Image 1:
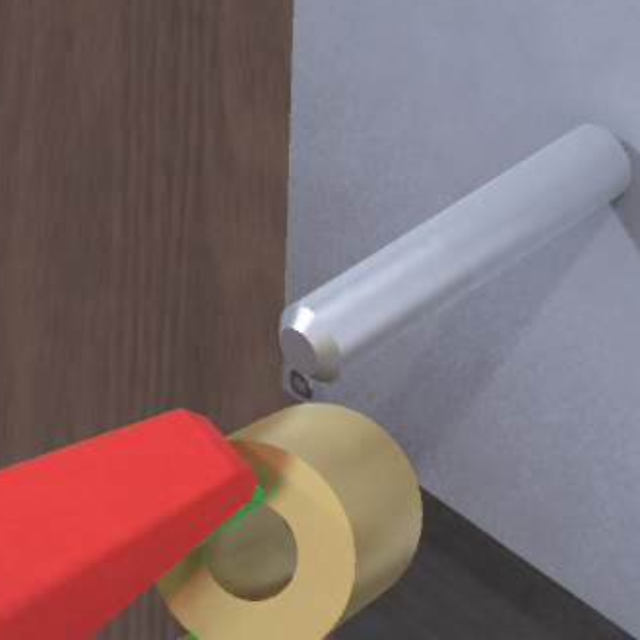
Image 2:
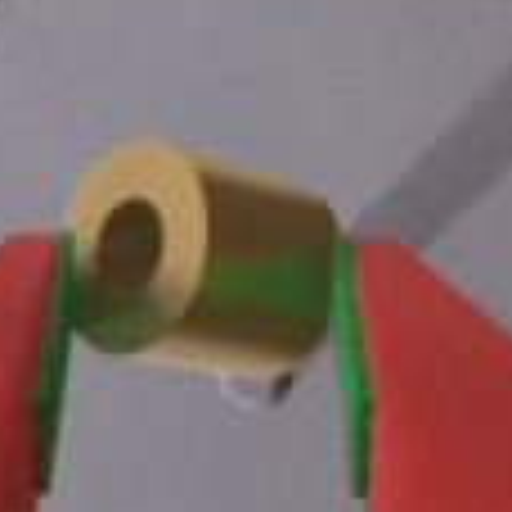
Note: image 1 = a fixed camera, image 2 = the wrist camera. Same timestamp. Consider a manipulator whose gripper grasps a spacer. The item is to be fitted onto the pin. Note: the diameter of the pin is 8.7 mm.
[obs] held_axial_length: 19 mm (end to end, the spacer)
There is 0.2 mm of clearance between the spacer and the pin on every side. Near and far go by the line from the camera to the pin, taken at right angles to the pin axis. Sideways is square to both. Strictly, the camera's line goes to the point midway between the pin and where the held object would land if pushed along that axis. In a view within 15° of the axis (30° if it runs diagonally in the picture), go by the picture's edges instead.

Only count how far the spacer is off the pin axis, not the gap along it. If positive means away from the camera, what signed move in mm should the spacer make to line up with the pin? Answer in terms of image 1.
+4.6 mm
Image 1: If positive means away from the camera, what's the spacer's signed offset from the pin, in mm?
-4.6 mm
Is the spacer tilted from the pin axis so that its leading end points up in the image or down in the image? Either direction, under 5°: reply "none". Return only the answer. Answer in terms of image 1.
none
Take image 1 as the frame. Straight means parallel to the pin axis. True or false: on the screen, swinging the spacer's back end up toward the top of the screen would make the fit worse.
True
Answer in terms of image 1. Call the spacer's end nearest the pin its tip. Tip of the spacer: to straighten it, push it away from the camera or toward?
Toward
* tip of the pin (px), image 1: [298, 351]
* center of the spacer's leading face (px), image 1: [324, 504]
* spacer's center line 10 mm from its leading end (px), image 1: [285, 528]
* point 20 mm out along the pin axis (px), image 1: [149, 447]
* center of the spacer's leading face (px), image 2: [269, 277]
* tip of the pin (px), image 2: [250, 375]
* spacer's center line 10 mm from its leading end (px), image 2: [197, 261]
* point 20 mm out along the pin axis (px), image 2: [189, 437]
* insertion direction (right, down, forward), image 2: [0.31, -0.23, 0.92]
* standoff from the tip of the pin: 10.1 mm
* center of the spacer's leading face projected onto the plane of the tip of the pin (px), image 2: [296, 253]
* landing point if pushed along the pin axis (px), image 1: [397, 454]
